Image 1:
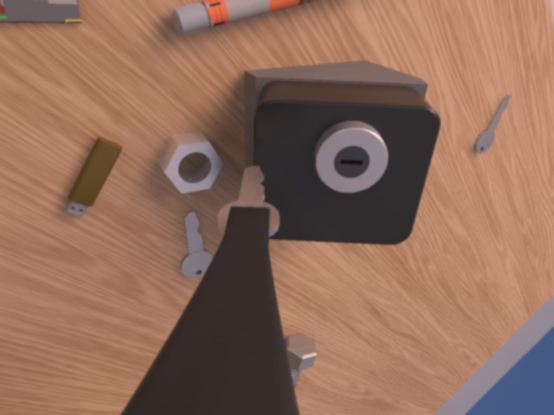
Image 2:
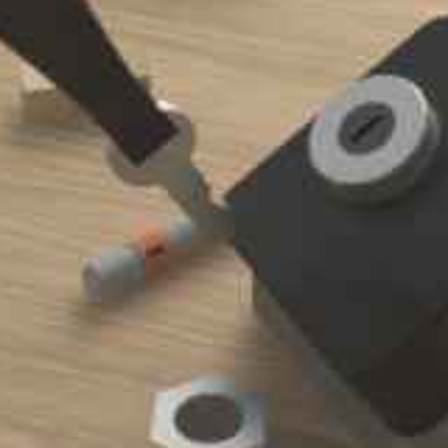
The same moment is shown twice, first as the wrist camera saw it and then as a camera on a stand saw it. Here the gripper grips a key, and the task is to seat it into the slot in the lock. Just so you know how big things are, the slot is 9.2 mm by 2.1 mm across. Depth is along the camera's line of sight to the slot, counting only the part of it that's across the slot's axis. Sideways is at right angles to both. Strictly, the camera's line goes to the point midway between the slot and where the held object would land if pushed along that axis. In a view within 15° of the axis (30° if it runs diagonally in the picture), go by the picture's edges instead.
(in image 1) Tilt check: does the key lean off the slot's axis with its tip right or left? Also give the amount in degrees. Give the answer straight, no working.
1° left
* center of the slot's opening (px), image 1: [351, 162]
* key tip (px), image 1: [256, 167]
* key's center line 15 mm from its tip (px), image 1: [253, 185]
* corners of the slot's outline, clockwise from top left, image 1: [341, 159], [363, 160], [362, 165], [340, 164]
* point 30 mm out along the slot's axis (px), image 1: [363, 199]
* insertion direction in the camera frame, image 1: [0.03, -0.53, 0.85]
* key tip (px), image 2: [230, 234]
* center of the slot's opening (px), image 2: [366, 128]
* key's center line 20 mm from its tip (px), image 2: [189, 188]
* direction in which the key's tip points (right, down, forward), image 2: [0.36, 0.53, 0.77]
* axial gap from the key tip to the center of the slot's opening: 4.9 mm
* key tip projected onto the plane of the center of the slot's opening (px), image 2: [240, 244]
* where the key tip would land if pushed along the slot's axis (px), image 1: [256, 162]
